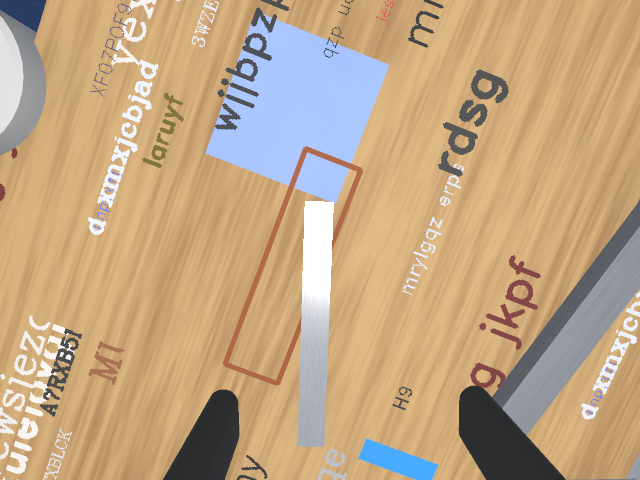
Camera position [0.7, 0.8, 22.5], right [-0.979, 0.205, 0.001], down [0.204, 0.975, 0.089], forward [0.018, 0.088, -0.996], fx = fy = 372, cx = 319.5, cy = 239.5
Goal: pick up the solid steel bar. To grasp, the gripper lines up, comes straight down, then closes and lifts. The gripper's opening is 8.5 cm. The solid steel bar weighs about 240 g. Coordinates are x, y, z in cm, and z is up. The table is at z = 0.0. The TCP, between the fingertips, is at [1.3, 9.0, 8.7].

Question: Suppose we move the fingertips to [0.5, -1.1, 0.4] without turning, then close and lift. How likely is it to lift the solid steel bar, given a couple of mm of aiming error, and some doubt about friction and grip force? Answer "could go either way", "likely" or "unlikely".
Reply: unlikely

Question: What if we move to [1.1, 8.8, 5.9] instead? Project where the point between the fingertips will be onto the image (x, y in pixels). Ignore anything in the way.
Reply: [347, 377]
